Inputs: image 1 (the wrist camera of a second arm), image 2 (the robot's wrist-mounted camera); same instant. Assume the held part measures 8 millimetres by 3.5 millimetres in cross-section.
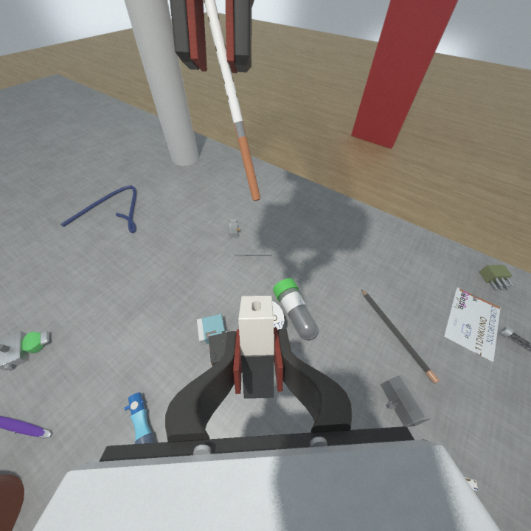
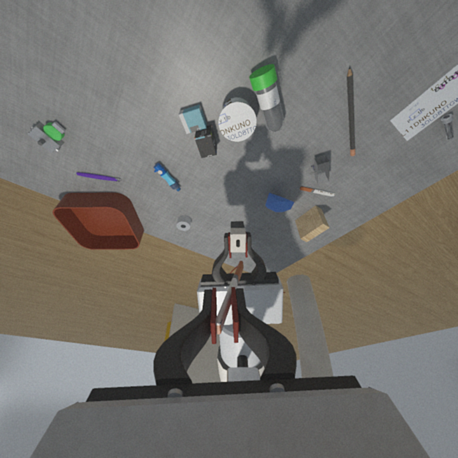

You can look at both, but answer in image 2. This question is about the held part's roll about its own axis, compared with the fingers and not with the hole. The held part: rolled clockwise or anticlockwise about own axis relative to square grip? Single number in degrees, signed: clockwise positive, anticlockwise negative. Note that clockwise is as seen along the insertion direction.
-4

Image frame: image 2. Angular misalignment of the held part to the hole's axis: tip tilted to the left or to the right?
right

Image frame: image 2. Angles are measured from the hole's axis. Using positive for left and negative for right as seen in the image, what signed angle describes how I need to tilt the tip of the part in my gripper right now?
12°
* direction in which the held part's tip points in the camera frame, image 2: [0.22, -0.29, 0.93]
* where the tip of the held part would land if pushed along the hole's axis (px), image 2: (239, 242)
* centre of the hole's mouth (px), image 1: (256, 305)
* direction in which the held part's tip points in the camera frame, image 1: [0.22, 0.90, 0.38]
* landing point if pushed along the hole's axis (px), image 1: (259, 304)
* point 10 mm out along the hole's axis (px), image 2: (238, 246)
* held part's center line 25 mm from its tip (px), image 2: (235, 280)
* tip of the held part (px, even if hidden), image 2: (241, 264)
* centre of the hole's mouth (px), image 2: (238, 243)

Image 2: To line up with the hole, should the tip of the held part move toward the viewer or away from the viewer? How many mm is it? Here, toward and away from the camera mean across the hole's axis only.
away, 1 mm
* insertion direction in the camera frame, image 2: [0.02, -0.30, 0.95]
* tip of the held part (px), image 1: (256, 199)

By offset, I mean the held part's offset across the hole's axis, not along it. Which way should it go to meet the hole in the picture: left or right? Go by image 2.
Left
